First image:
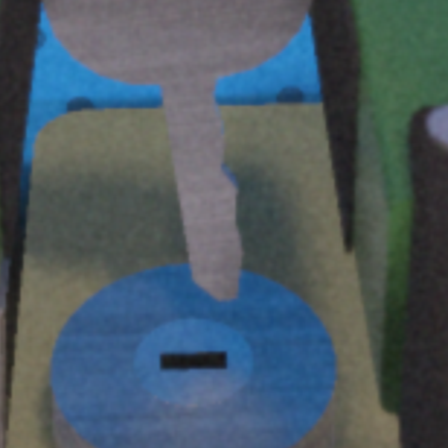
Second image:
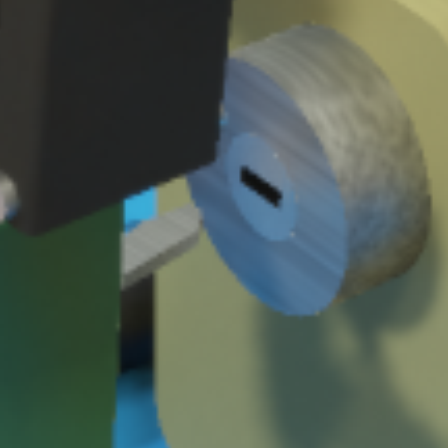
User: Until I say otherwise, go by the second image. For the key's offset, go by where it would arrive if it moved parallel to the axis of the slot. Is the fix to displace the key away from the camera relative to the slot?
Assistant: No

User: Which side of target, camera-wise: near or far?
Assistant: Far.

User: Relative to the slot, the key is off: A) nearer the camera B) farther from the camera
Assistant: B

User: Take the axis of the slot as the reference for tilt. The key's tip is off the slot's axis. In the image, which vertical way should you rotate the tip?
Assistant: Down

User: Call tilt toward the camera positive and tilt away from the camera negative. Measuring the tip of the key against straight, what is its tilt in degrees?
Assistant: -4.3°

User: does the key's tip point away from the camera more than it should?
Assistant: yes
